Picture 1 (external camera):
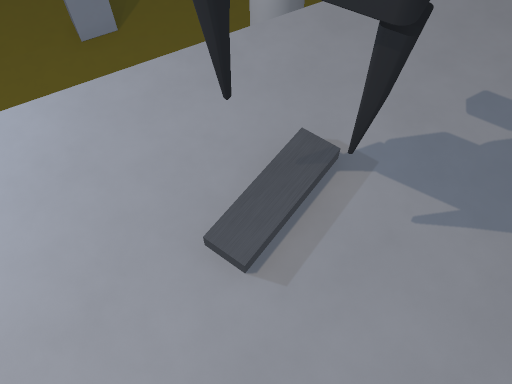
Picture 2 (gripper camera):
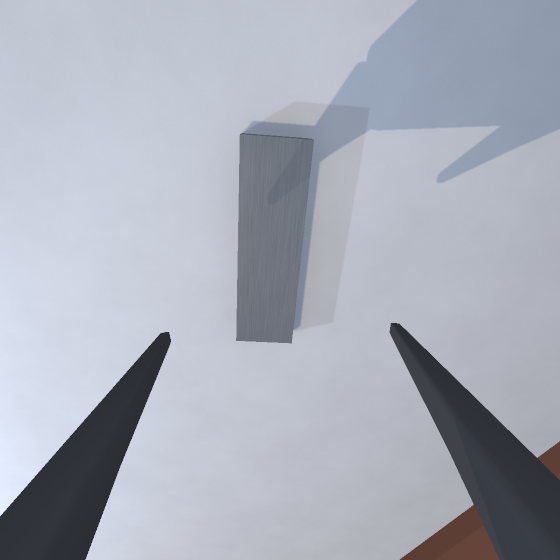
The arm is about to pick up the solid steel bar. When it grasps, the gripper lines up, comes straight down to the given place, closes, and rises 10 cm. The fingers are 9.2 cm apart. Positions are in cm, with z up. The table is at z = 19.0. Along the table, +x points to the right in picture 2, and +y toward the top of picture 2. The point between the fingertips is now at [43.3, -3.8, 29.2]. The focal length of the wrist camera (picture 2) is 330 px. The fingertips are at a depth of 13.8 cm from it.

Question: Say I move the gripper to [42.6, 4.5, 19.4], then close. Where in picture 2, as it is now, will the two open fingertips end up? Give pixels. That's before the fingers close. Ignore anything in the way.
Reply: [184, 115] and [344, 109]

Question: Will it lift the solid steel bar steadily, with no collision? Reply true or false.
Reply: false
